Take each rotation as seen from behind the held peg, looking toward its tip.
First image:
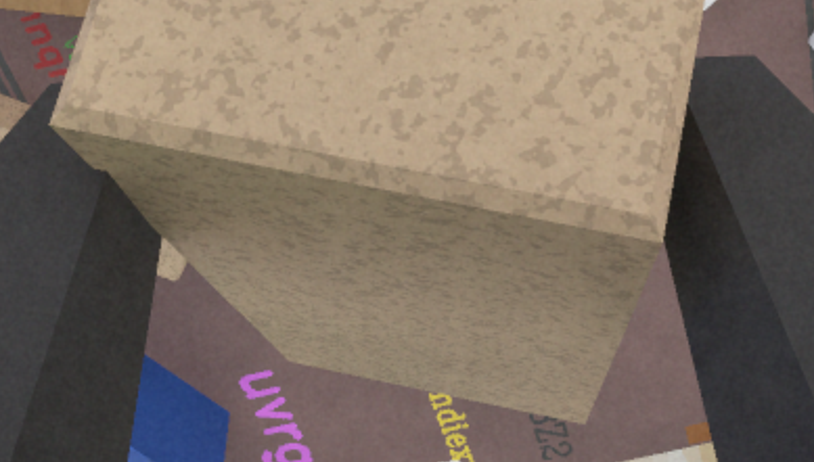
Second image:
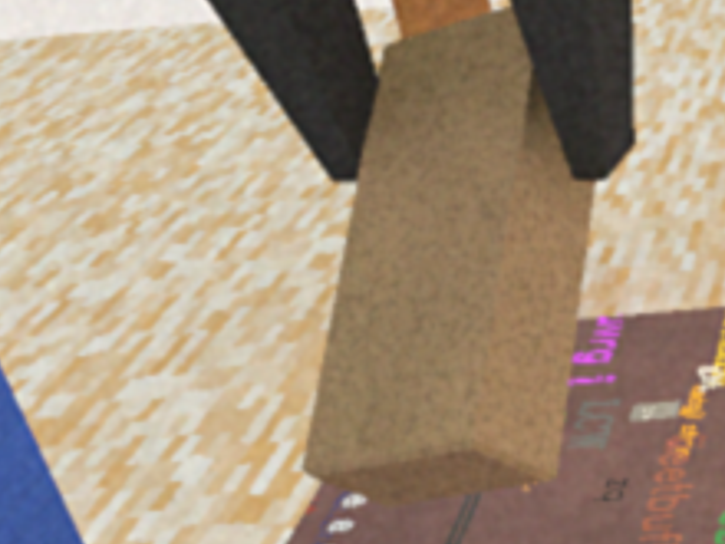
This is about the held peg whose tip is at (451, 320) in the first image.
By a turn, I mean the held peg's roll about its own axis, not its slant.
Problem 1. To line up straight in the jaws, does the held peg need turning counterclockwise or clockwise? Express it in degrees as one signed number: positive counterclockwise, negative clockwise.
15
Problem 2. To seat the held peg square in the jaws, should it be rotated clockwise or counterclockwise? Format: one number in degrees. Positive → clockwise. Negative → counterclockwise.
-15
